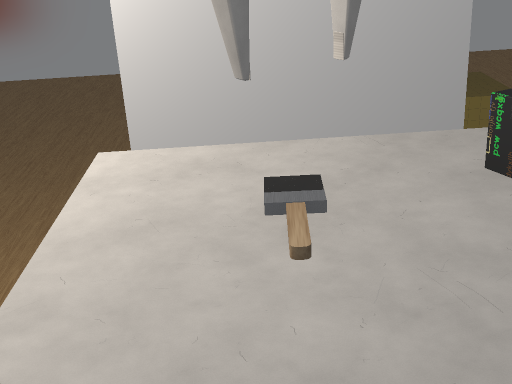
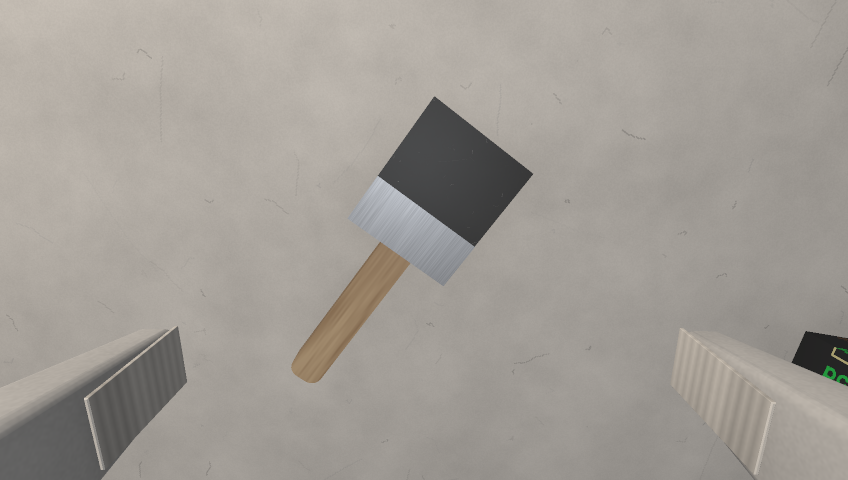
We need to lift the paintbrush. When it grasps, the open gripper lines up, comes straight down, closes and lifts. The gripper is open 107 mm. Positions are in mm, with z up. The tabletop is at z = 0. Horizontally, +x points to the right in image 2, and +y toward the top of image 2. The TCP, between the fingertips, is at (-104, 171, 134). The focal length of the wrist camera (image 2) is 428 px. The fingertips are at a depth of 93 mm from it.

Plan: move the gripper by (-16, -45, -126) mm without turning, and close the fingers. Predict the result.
It's held firmly, and lifts cleanly.

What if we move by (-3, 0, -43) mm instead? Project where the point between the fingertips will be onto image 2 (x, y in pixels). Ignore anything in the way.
(417, 283)

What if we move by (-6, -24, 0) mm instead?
(402, 448)

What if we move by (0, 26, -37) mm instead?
(427, 205)

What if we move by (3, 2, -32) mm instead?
(437, 291)
